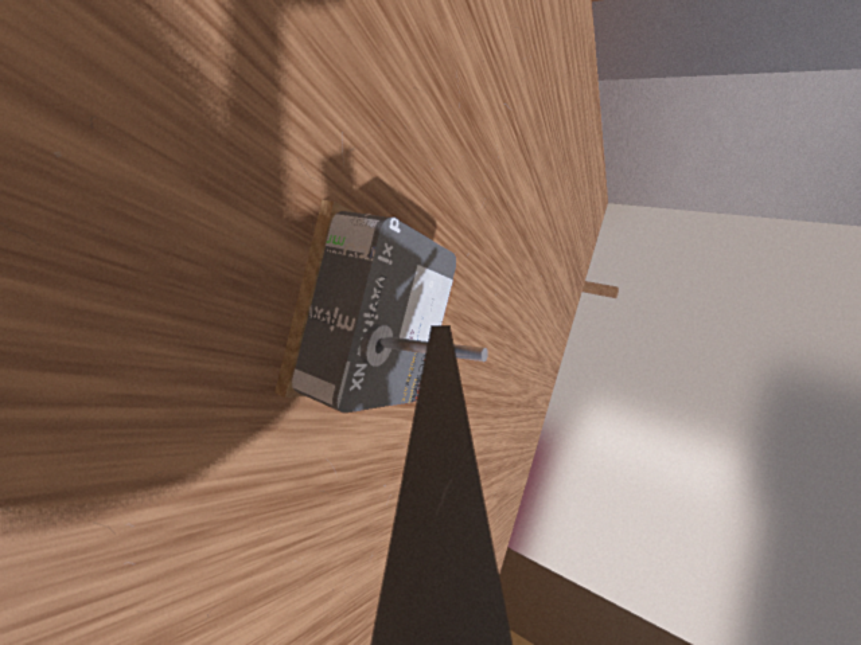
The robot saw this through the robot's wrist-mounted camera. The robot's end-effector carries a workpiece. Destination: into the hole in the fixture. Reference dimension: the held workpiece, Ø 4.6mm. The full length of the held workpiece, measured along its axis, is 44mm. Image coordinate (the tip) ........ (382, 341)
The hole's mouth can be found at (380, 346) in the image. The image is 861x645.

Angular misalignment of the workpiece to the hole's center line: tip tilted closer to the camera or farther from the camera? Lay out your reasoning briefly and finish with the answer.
If it were straight, the workpiece would be seen about 56° from end-on
It's seen about 49° from end-on
Its rear end leans 56 - 49 = 7° closer to the camera, so its tip points farther from the camera
So: Farther
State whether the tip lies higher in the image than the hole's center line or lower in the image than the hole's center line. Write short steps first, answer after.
Tip at (382, 341), hole at (380, 346)
Gap along the axis ≈ 1.3 mm
Pushed straight in, it lands at (379, 340)
Its miss has a component of 4.7 px up in the image
Scale that way ≈ 2.56 px/mm
Offset = 4.7 / 2.56 = 1.8 mm
So: Higher
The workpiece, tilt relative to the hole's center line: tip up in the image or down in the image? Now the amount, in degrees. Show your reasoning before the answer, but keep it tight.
Tip at (382, 341)
30 mm back along its center line: (447, 350)
If it were straight, that would be at (449, 363)
The difference has a component of 11.8 px up in the image
At about 2.86 px/mm, that's 11.8 / 2.86 = 4.1 mm
Its rear end leans asin(4.1 / 30) = 8° that way, so its tip points down in the image
So: Down, 8 degrees
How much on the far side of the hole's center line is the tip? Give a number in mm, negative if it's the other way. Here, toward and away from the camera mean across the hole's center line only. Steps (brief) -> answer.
Tip at (382, 341), hole at (380, 346)
Gap along the axis ≈ 1.3 mm
Pushed straight in, it lands at (379, 340)
Its miss has a component of 2.6 px closer to the camera
Scale that way ≈ 1.44 px/mm
Offset = 2.6 / 1.44 = 1.8 mm
So: -1.8
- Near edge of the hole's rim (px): (376, 344)
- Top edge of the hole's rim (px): (383, 338)
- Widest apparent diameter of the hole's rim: 16 px
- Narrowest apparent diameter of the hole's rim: 9 px
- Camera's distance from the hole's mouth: 16.1 cm
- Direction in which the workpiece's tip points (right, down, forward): [-0.82, -0.07, 0.56]
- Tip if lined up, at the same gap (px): (383, 346)
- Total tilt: 11 degrees
